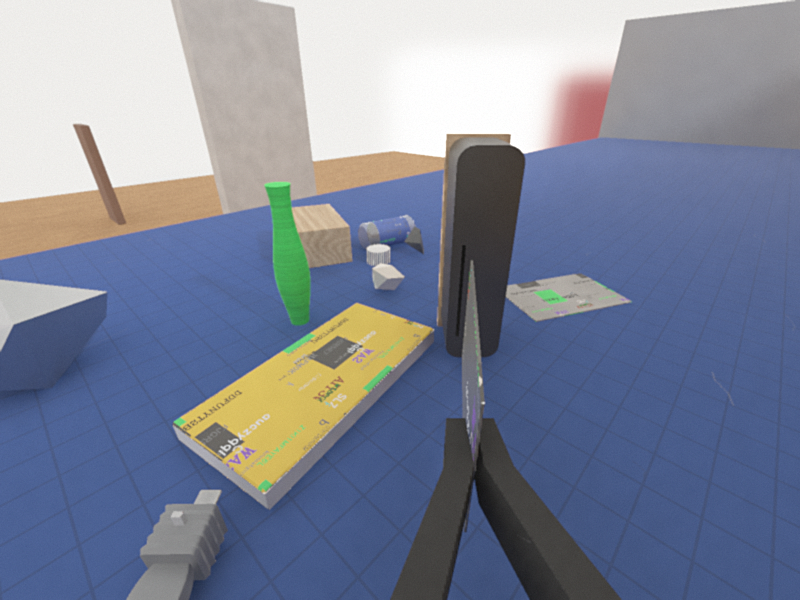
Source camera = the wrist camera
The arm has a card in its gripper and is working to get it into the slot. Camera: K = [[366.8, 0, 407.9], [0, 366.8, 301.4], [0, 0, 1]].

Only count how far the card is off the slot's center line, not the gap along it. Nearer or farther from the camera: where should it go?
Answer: farther
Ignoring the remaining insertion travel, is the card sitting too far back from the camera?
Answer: No.
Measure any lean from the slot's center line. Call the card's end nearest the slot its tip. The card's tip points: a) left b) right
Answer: b
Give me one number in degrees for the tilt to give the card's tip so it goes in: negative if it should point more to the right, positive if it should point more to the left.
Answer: +7°
